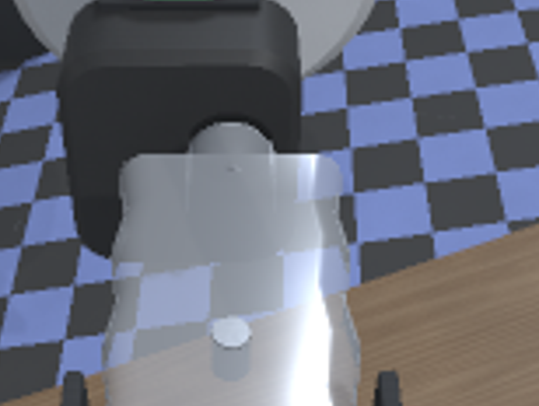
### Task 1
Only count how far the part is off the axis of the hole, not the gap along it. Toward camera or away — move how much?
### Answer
2.4 mm away from the camera.

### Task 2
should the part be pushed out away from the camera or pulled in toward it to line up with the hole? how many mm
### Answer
pushed out away from the camera, 2.4 mm
